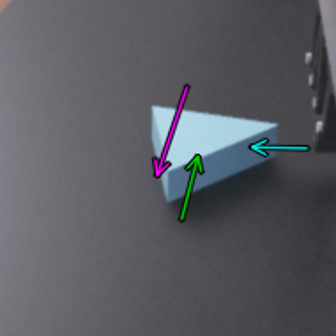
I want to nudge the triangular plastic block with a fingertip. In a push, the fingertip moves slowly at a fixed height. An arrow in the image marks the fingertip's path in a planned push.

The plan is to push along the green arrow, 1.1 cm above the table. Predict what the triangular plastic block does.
It slides, and turns clockwise by about 30° (seen from above).
